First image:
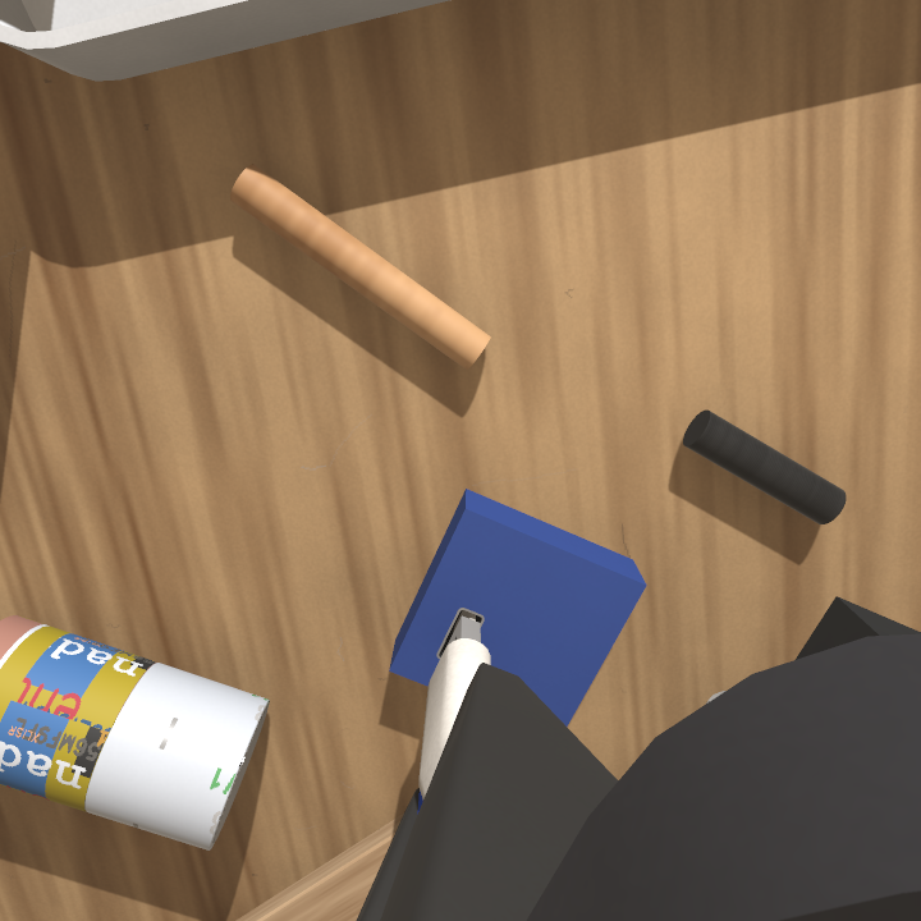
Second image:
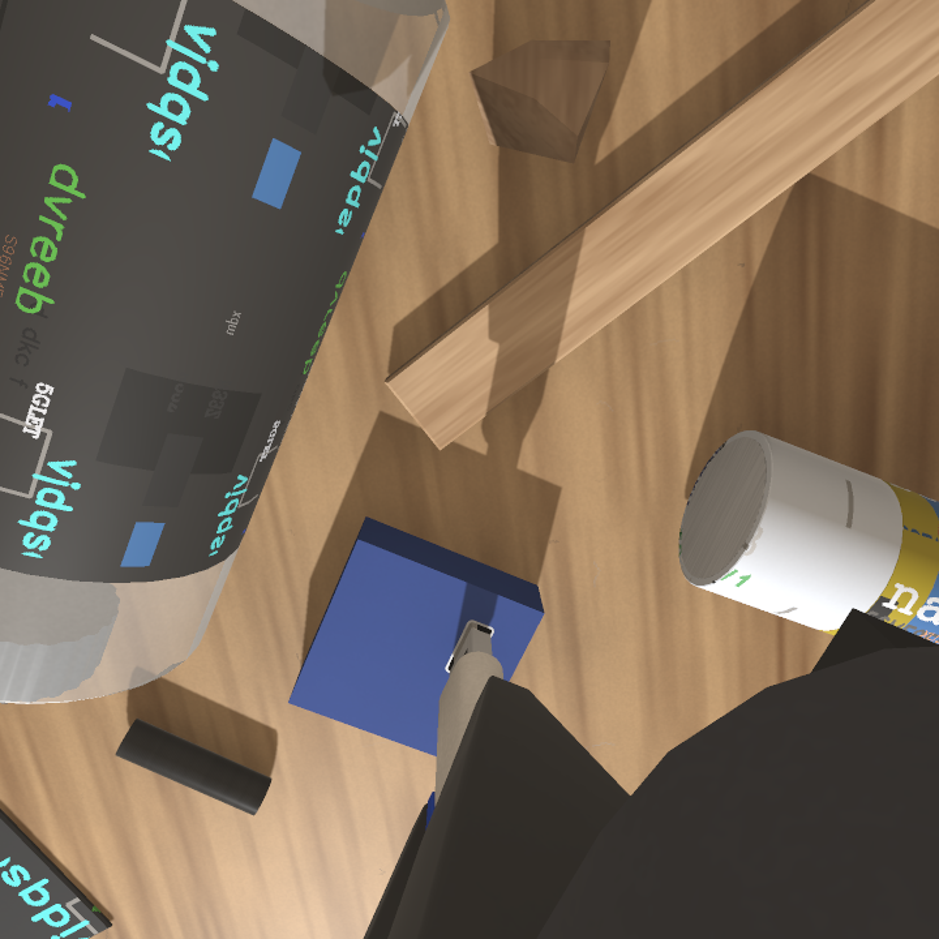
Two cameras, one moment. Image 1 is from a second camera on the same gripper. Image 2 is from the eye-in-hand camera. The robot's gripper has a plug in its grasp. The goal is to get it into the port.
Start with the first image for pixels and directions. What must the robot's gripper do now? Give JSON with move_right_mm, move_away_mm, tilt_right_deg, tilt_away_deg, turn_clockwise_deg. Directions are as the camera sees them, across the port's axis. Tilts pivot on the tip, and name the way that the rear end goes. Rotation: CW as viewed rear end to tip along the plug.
{"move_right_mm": 0.0, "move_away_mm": -0.1, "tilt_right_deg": 0, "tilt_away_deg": 0, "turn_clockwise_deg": 0}
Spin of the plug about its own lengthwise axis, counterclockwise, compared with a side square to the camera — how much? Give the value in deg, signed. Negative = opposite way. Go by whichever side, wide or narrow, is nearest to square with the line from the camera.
-22
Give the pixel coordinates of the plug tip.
(460, 641)
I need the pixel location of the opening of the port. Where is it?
(460, 637)
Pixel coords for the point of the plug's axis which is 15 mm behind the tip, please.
(459, 680)
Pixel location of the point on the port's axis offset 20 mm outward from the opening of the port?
(458, 689)
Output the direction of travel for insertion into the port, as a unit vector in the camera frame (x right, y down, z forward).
[0.02, -0.27, 0.96]
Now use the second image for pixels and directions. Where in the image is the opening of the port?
(469, 649)
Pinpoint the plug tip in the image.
(469, 654)
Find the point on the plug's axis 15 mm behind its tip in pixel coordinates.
(471, 694)
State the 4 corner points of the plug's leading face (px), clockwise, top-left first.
(471, 627), (491, 634), (468, 680), (449, 673)
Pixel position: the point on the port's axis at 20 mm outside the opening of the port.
(471, 705)
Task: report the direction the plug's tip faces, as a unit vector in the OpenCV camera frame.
[-0.01, -0.29, 0.96]
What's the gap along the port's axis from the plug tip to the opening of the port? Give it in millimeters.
1.8 mm
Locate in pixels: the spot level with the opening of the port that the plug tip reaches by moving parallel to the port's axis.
(469, 649)
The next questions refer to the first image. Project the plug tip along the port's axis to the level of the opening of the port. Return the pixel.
(460, 637)
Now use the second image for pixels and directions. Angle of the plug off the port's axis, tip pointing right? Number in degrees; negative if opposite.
0
